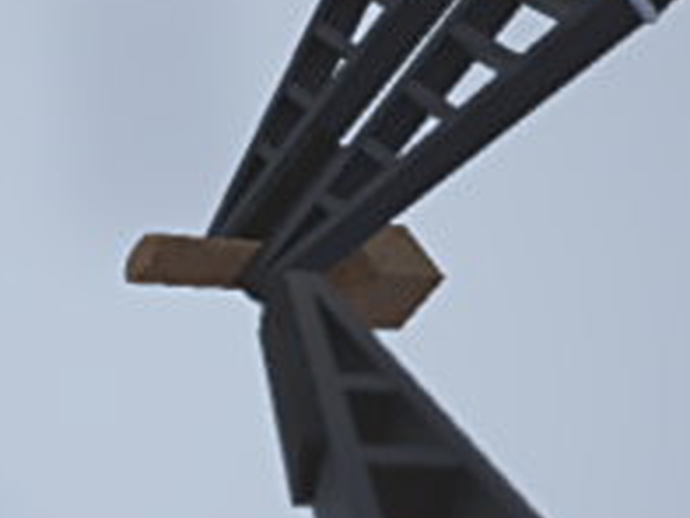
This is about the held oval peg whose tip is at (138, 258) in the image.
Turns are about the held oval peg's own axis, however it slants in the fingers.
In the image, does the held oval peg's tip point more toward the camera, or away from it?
toward
